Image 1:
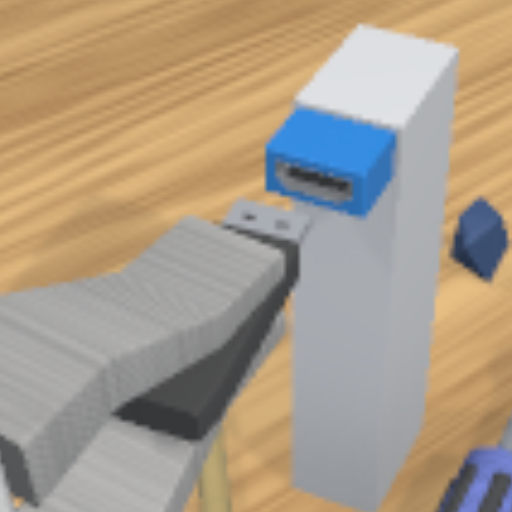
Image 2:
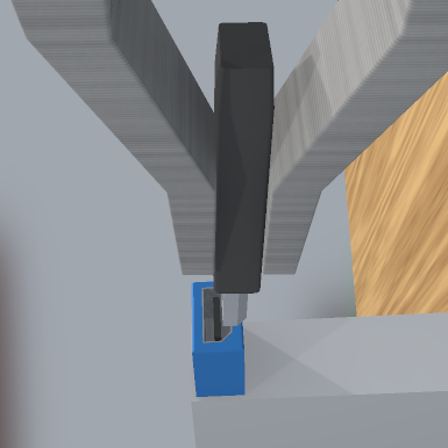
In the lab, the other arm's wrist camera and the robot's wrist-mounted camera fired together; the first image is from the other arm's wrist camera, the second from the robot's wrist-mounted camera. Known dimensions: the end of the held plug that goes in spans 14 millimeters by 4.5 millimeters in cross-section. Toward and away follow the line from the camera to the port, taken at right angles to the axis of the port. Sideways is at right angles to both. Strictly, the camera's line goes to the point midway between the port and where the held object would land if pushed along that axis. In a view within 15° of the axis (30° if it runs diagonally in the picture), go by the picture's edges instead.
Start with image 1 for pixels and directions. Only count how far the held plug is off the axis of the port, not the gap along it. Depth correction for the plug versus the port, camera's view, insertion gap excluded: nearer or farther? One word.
nearer

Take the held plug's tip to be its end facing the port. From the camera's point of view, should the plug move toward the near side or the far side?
Toward the near side.

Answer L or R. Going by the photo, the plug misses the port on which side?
L

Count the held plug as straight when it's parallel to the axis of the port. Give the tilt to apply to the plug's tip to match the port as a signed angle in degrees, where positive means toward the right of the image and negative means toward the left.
+5°
